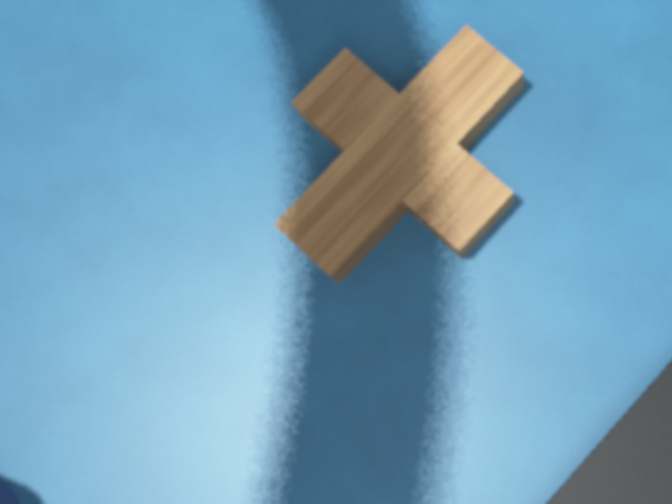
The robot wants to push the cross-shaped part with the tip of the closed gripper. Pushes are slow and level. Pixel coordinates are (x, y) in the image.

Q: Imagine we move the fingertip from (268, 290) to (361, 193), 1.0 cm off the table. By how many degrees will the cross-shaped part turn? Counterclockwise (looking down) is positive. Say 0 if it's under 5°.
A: 0
